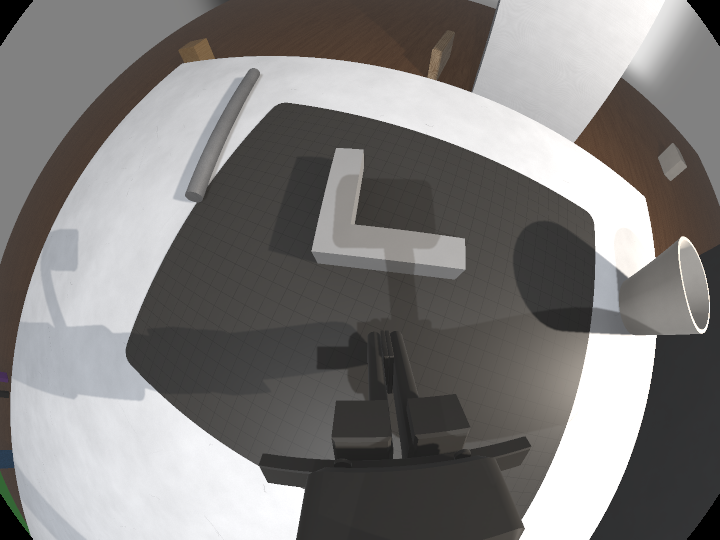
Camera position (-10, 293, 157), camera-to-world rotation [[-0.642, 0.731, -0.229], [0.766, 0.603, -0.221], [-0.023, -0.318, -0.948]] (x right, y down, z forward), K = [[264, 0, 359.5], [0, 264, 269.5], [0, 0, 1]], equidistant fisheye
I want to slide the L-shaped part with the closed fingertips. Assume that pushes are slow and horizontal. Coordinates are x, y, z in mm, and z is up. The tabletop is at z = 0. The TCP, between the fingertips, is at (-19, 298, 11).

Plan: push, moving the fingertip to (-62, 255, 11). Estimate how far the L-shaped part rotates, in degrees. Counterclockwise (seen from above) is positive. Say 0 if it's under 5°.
0

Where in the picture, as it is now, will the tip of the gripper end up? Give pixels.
(372, 245)

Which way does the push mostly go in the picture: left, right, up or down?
up

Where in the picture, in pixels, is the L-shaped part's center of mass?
(369, 224)

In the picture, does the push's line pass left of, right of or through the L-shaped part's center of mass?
Through it
